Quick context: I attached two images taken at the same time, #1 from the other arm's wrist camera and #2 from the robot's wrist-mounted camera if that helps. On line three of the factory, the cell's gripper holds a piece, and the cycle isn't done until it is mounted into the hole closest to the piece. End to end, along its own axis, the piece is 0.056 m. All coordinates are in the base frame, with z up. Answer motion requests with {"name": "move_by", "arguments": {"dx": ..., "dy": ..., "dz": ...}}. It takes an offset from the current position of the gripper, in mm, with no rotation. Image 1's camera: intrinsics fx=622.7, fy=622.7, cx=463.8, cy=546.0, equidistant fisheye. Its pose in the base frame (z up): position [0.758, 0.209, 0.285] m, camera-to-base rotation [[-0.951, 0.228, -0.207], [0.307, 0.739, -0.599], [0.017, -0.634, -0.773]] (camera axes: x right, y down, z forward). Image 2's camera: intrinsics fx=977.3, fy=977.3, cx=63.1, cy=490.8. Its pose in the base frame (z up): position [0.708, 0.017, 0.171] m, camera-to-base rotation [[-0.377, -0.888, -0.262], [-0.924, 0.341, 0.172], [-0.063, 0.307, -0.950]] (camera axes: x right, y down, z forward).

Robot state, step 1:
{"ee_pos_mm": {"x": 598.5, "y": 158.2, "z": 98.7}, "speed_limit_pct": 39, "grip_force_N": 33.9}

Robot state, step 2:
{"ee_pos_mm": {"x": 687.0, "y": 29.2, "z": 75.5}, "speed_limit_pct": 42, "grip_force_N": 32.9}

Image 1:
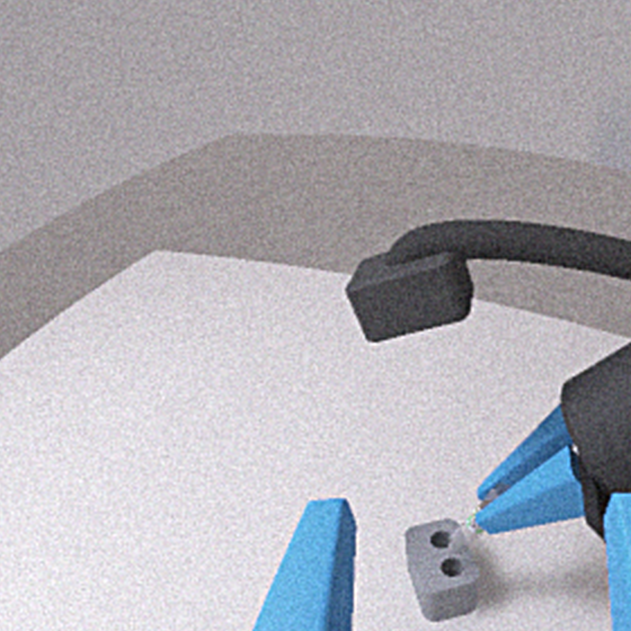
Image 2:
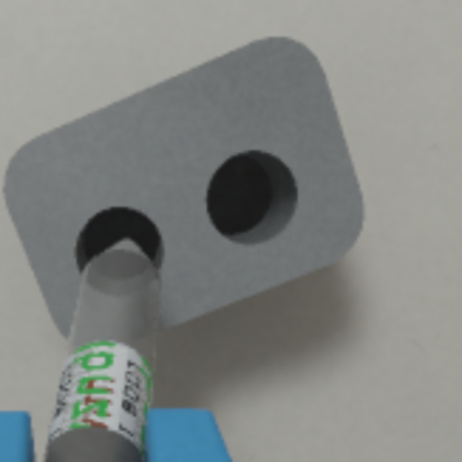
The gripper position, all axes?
{"x": 687.0, "y": 29.2, "z": 75.5}
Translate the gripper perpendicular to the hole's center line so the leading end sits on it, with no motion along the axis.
{"name": "move_by", "arguments": {"dx": -0.8, "dy": 1.5, "dz": 0.0}}
